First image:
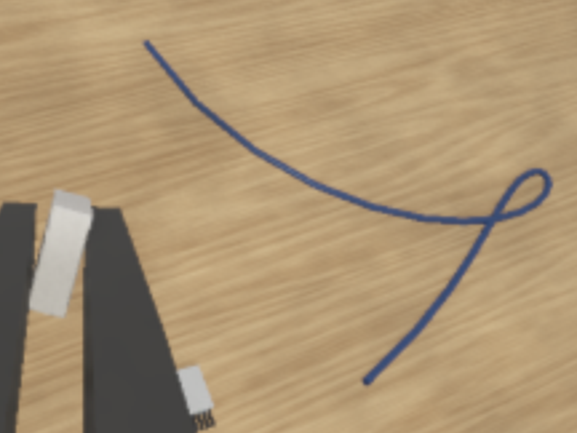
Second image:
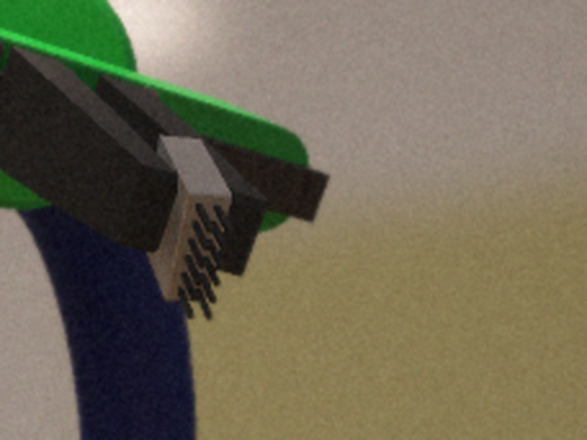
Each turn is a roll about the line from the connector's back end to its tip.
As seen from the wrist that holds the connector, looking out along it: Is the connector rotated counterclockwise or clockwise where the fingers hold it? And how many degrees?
Clockwise, 12°
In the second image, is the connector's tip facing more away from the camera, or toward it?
Toward
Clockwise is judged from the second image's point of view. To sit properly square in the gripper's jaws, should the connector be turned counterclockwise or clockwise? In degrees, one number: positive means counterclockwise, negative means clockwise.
-12
